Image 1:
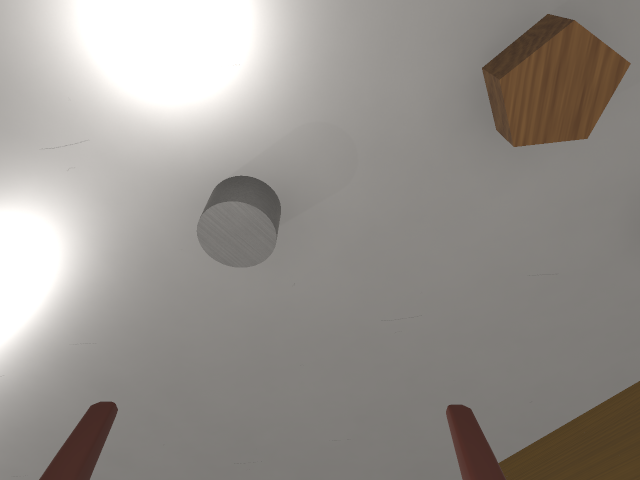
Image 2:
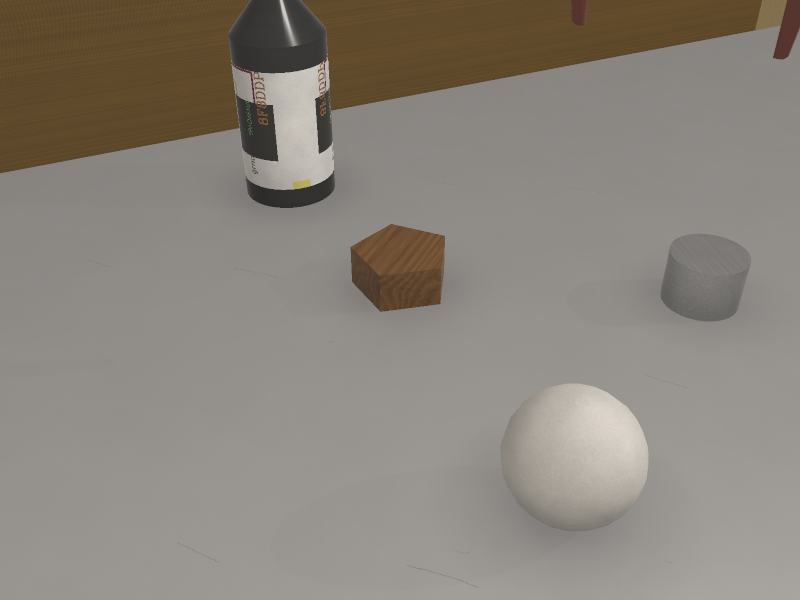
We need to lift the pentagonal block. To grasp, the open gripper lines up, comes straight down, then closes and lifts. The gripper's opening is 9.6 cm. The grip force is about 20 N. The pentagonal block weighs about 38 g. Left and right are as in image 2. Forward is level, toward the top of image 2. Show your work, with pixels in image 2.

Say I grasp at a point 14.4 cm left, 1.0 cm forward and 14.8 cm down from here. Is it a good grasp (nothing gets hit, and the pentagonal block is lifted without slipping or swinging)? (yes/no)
Open fingertips: (328, 253) and (461, 298)
Their height above the table: 1.4 cm
Way in: clear.
The fingers overlap it by 1.2 cm from their tips.
Width at the pads: 4.9 cm
Once gripped, the pads press on it about 20° from head-on.
Weight: about 38 g
Center of mass: (401, 267), 1.2 cm horizontally from the middle of where it's gripped
The pads can hold that.
Answer: yes
